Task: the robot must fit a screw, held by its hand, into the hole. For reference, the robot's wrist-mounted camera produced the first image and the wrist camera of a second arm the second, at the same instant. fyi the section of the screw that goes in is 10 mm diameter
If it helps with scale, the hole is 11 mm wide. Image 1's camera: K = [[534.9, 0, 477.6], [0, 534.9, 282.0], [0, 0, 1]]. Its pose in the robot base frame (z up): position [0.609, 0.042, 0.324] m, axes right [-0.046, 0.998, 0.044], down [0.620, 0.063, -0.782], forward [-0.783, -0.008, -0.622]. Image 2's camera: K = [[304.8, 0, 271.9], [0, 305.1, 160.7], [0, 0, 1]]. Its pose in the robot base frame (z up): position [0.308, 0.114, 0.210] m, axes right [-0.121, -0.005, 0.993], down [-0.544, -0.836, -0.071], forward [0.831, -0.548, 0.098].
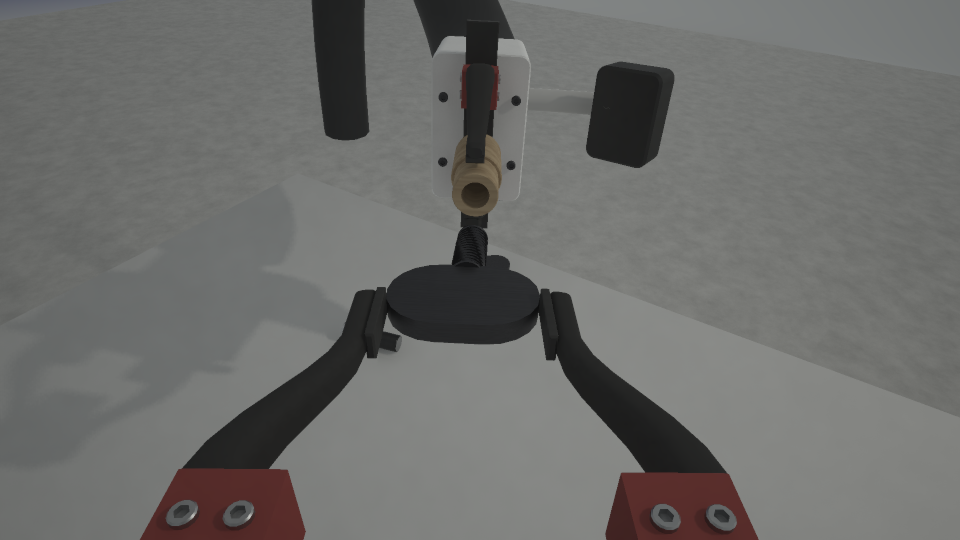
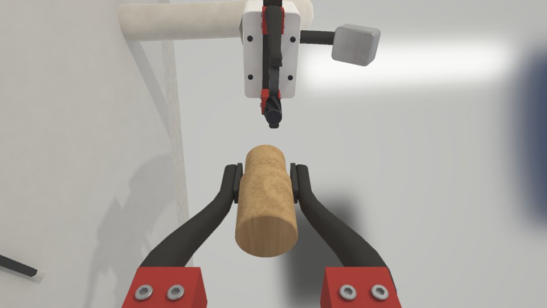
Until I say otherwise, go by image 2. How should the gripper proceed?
Swing the screw's rear end 2 degrees nearer to the camera, pivoting on its tip. Move the screw 5.2 mm to the left. Then push it straight in.
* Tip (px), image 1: (472, 238)
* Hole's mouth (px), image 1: (475, 195)
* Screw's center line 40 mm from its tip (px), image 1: (461, 310)
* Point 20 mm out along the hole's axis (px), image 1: (473, 218)
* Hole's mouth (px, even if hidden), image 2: (265, 161)
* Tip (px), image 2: (273, 117)
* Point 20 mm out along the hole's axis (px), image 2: (265, 139)
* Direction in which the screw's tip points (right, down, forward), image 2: [0.01, 0.53, -0.85]
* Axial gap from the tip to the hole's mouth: 44.6 mm
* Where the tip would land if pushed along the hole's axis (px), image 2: (276, 160)
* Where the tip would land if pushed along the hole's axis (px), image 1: (476, 183)
